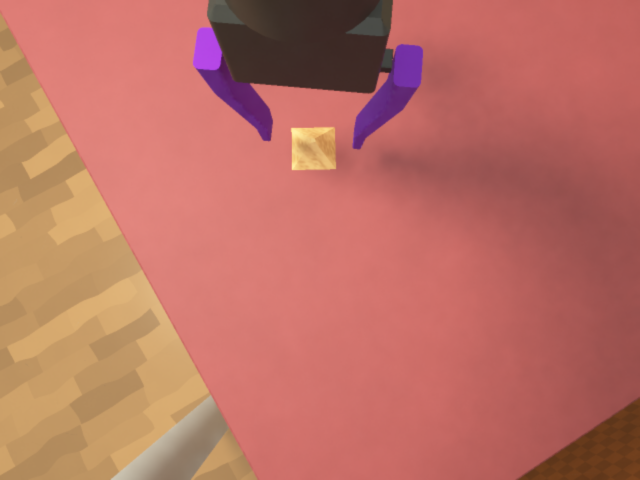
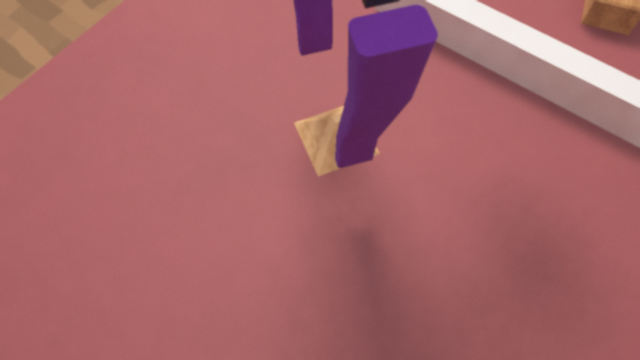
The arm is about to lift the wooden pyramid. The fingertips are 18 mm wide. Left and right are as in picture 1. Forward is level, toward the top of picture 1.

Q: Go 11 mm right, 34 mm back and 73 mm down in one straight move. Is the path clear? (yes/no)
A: no
